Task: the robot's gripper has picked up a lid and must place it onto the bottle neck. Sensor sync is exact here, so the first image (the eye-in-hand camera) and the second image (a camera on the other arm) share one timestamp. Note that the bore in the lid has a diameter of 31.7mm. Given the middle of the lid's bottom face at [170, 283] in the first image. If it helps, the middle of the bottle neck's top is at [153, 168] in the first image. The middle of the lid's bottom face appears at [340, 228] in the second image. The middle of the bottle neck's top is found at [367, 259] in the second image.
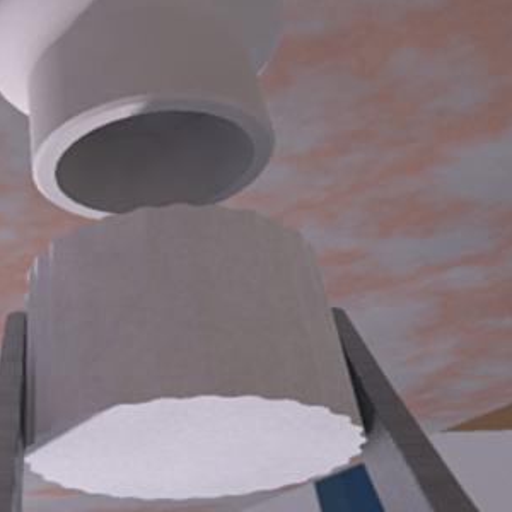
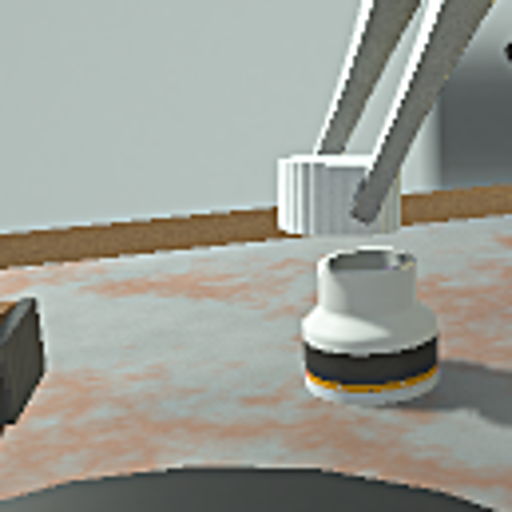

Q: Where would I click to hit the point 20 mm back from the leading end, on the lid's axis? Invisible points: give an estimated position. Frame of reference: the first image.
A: [190, 448]

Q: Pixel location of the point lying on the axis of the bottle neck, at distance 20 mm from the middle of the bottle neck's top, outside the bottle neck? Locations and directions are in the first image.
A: [180, 321]

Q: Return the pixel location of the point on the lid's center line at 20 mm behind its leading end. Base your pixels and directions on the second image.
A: [340, 162]

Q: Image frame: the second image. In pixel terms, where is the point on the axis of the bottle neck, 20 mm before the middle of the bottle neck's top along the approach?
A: [363, 197]

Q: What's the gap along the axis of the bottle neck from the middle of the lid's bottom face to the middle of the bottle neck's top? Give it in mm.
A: 11.8 mm

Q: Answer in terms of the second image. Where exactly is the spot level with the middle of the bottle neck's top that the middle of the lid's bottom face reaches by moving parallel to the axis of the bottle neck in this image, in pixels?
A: [342, 265]

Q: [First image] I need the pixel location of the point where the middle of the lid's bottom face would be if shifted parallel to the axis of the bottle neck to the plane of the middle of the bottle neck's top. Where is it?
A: [156, 201]

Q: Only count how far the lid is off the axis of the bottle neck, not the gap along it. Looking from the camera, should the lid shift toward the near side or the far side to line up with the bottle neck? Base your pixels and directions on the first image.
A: Near side

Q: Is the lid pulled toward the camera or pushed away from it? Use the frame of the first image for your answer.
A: pushed

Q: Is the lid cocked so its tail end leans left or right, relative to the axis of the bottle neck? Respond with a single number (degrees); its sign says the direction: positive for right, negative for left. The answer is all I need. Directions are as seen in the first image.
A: -2

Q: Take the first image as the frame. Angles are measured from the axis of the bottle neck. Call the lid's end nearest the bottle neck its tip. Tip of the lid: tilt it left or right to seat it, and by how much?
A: Left by 2°

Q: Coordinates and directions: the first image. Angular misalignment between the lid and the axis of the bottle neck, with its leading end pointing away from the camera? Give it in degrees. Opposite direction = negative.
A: +6
